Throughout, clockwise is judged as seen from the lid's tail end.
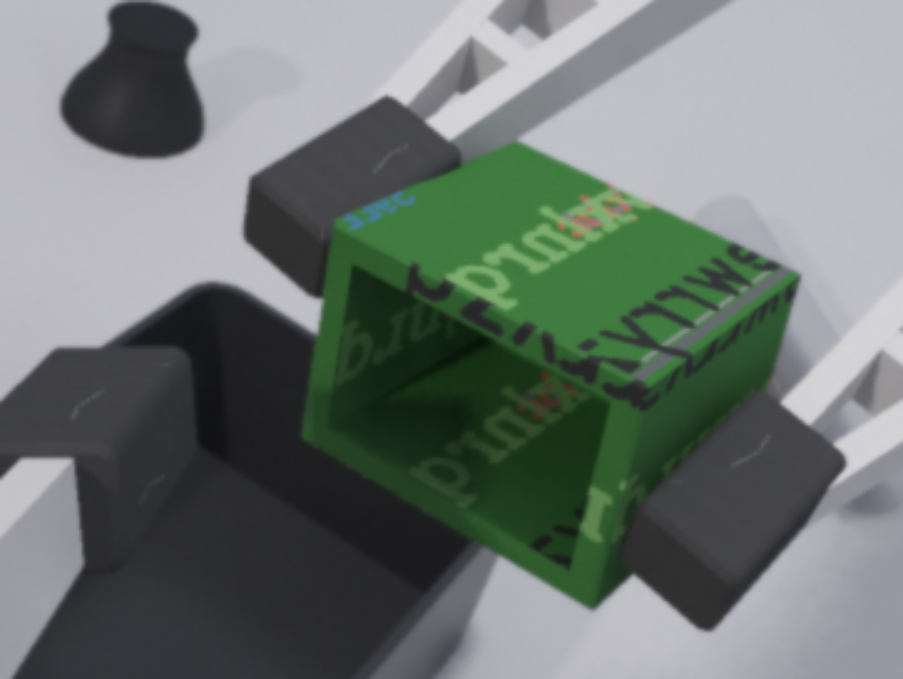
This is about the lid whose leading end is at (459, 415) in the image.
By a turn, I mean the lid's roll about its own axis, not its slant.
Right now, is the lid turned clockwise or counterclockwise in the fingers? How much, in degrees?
13.5° clockwise
